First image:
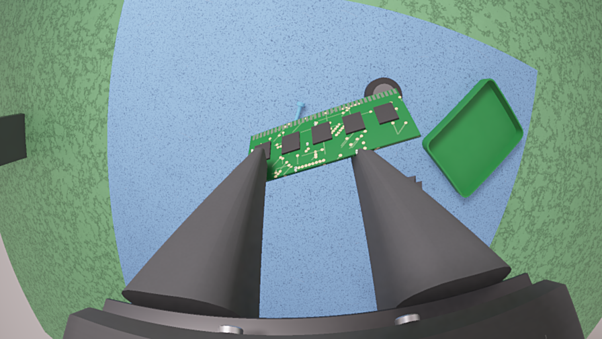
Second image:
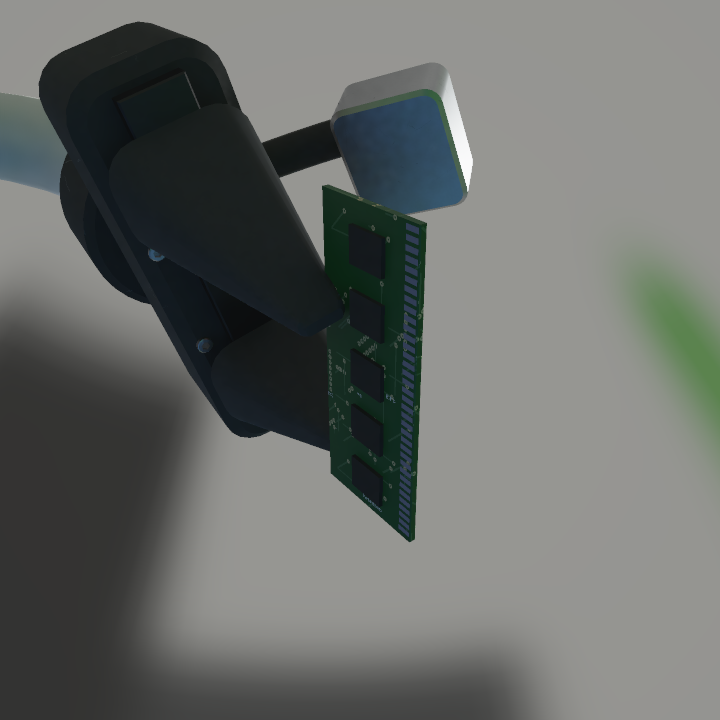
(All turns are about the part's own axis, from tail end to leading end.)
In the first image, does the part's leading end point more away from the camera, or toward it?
Away

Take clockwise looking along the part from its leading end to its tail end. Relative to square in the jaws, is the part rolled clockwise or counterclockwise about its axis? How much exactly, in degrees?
18 degrees clockwise

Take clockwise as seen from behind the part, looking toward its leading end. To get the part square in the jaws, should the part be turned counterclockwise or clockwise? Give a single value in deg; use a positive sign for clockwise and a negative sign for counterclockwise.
18
